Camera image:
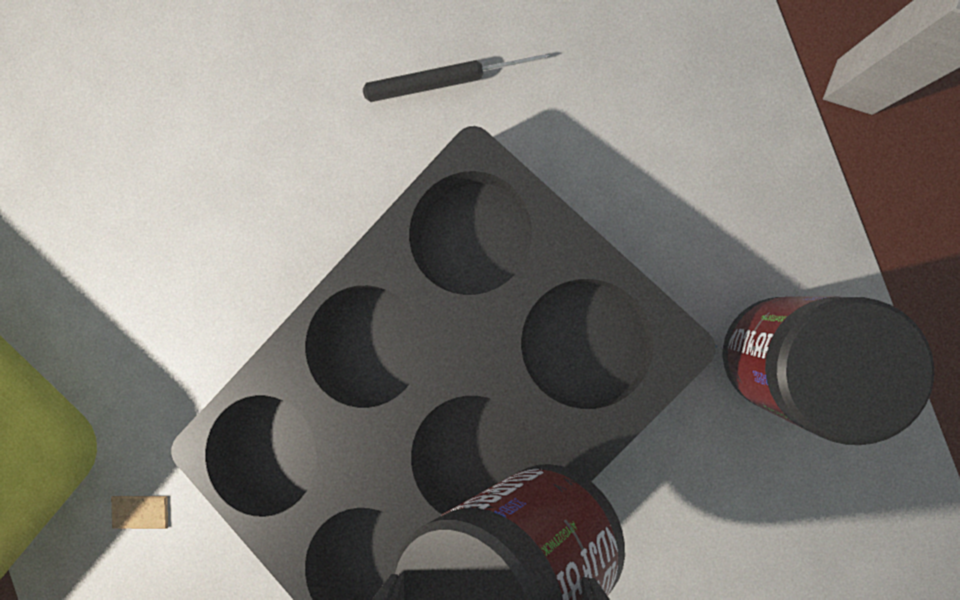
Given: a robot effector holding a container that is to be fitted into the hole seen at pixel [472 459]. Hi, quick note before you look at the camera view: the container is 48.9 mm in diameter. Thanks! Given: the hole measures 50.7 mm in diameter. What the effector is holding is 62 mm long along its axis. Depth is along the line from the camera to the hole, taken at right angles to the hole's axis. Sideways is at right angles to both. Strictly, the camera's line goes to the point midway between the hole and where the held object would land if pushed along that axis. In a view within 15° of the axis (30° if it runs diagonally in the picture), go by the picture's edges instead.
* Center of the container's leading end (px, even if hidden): (558,532)
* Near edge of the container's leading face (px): (576,475)
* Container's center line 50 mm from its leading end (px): (484,596)
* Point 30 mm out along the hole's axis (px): (458,477)
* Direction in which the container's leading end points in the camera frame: [0.53, -0.02, 0.85]
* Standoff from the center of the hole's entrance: 22.0 mm
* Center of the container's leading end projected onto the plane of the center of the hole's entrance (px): (560,513)
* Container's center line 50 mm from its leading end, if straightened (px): (554,595)
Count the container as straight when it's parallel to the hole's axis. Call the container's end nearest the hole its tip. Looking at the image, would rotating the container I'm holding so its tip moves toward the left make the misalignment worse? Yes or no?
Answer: No
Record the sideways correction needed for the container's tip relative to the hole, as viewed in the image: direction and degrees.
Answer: Left, 20.0°
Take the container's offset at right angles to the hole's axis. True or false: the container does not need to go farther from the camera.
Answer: True
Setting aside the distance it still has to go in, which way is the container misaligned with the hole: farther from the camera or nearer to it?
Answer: Farther
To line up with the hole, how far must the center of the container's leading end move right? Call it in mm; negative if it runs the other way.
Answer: -38.9
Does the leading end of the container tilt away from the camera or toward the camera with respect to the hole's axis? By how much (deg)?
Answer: Toward, 12.2°
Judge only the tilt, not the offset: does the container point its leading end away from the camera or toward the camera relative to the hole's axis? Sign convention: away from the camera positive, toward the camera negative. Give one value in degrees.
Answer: -12.2
